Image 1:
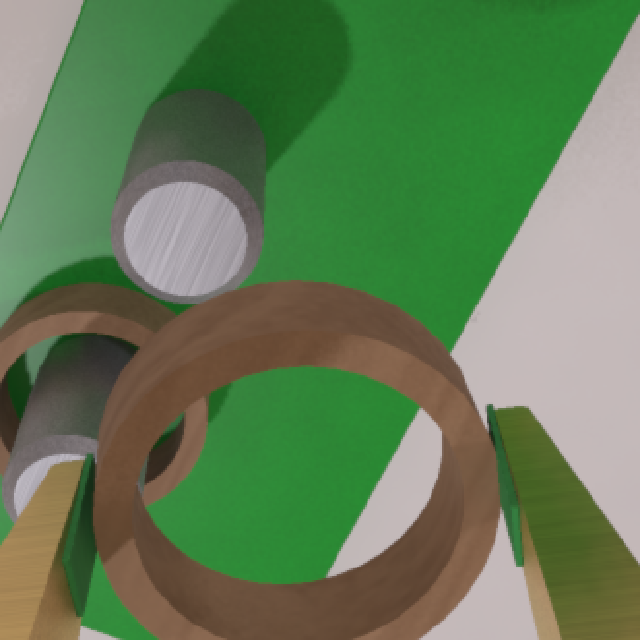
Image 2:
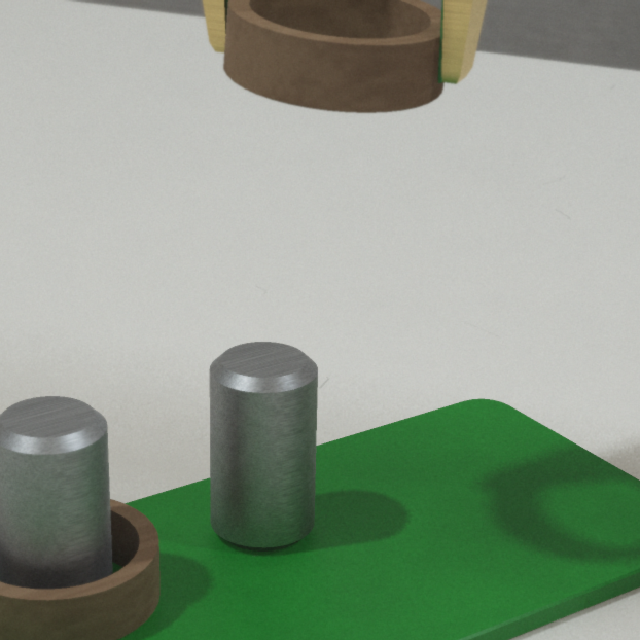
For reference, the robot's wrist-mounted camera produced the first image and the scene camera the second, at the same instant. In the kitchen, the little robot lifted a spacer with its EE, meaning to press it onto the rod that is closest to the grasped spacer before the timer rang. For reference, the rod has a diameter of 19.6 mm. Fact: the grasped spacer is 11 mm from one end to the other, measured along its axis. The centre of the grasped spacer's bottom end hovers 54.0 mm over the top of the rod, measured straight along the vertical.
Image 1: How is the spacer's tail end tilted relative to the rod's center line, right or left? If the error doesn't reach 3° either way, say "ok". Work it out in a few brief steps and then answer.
Leading end at [289, 455]
10 mm back along its center line: [298, 510]
If it were straight, that would be at [289, 512]
The difference has a component of 9.0 px right
At about 11.29 px/mm, that's 9.0 / 11.29 = 0.8 mm
Its tail end leans asin(0.8 / 10) = 5° that way, so its leading end points left
Answer: right
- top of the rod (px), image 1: [185, 240]
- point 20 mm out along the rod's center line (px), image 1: [175, 305]
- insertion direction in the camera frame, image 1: [0.00, -0.48, 0.88]
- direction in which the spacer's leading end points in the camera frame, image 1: [-0.08, -0.46, 0.88]
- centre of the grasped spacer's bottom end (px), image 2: [333, 77]
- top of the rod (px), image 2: [263, 359]
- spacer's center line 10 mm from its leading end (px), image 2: [339, 16]
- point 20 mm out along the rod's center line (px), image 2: [264, 255]
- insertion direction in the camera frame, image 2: [-0.02, 0.90, 0.44]
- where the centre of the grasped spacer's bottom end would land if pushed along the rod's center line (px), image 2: [325, 376]
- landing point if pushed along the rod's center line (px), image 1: [288, 240]

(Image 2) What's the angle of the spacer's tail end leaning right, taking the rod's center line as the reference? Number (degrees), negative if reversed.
4

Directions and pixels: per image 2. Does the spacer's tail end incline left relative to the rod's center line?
no
